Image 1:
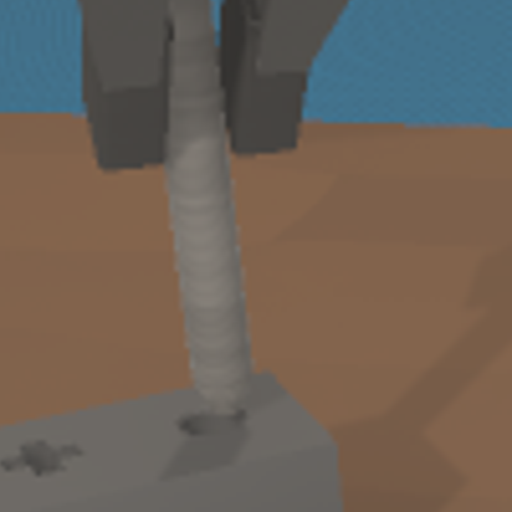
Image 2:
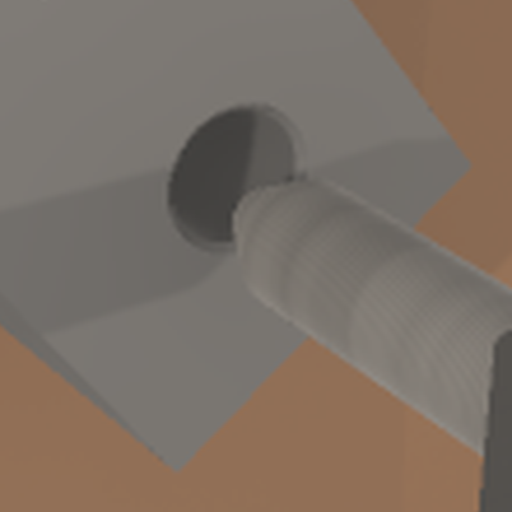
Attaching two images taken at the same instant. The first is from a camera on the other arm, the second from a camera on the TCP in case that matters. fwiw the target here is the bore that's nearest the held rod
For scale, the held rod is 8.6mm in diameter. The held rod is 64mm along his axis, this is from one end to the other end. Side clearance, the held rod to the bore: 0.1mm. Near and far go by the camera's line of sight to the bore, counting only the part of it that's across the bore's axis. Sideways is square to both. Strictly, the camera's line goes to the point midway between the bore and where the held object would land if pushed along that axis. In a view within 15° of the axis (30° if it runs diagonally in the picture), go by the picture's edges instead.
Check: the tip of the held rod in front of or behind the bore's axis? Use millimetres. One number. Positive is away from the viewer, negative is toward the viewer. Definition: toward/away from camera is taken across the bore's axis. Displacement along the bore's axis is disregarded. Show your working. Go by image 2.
Image 2: leading end at [260, 217], bore at [239, 179]
Image 1: leading end at [227, 409], bore at [212, 420]
Let g be the gap along the axis, d the offset away from image 2's camera, and s the offset downward in image 2
s ≈ 1.3 mm
In image 2 it looks 2.4 mm out along the axis: 0.6 g + 0.8 d - 0.01 s = 2.4
In image 1 it looks 1.3 mm out along the axis: 0.91 g + 0.2 d - 0.36 s = 1.3
Solving: g = 1.5 mm, d = 1.9 mm
So: 1.9
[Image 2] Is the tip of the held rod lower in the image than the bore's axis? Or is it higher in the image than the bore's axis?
Lower
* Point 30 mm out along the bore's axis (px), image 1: [186, 220]
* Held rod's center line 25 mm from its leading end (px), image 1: [206, 243]
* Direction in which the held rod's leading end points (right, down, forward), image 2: [-0.65, -0.28, 0.71]
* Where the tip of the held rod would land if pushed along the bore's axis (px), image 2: [247, 209]
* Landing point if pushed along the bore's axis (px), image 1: [228, 419]
